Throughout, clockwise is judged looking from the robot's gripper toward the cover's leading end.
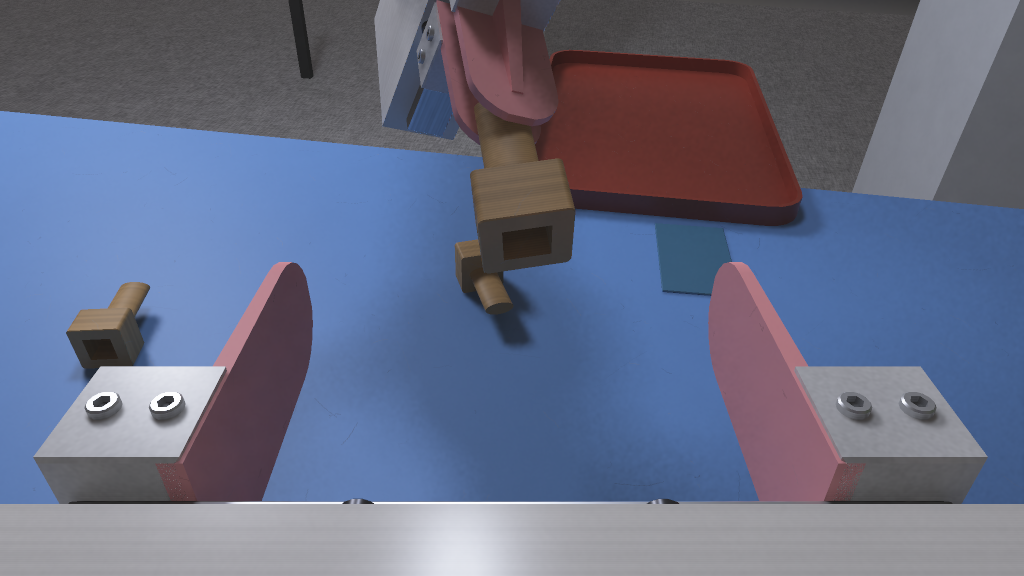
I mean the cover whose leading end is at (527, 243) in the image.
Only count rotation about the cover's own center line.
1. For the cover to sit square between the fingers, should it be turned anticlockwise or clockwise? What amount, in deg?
26° anticlockwise
